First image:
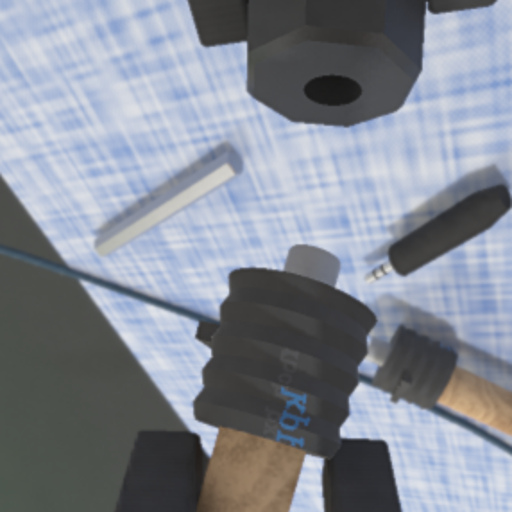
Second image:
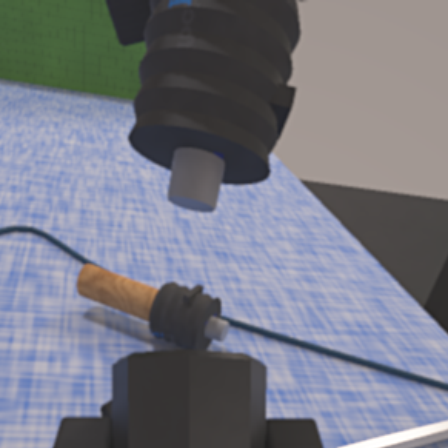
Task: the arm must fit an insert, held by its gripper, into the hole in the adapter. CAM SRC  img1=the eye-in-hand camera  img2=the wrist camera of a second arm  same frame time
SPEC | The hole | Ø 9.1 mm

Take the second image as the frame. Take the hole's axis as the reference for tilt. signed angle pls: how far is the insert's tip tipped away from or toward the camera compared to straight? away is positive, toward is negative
+10°
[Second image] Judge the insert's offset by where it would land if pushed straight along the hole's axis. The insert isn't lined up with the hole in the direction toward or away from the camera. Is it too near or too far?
Too near
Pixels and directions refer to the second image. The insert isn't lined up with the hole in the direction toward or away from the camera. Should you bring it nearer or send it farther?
Farther
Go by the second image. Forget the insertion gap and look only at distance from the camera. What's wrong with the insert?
Too close to the camera.
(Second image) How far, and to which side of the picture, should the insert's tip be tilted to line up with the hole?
11° to the right
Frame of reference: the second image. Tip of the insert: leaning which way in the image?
Left
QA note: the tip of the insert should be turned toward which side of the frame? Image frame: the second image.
Right
